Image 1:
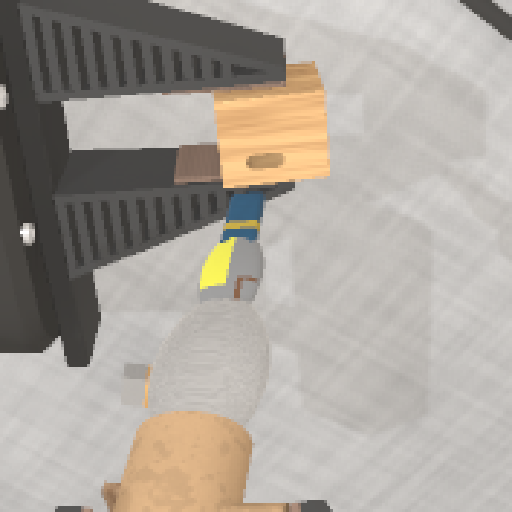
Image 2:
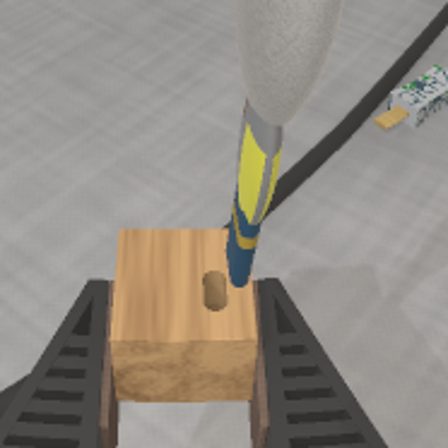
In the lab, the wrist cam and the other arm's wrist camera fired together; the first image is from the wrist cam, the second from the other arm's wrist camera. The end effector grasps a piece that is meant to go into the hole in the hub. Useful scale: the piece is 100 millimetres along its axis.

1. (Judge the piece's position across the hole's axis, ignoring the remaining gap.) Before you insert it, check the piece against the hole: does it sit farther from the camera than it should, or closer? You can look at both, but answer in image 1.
Farther
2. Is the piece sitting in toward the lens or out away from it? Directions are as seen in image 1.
out
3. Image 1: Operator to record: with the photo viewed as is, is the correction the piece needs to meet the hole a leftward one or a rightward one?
Rightward
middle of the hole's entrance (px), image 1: [265, 161]
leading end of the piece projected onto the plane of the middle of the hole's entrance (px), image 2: [234, 312]
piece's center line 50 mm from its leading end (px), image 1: [212, 360]
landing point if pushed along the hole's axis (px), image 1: [245, 174]
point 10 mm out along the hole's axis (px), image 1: [269, 183]
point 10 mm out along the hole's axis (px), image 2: [216, 246]
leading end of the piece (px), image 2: [236, 266]
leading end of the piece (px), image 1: [248, 197]
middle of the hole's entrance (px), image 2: [214, 290]
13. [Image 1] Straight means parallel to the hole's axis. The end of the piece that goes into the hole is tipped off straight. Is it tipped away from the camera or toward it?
toward
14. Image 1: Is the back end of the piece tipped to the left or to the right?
left
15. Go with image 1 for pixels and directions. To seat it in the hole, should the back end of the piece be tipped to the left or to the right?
right
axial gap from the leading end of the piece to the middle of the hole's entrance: 11 mm
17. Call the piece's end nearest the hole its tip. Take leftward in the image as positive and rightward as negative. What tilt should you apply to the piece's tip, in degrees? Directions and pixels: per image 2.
-4°
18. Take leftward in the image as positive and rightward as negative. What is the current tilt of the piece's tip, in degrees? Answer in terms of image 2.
4°
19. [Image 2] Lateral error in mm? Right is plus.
3 mm
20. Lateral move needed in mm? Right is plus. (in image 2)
-3 mm
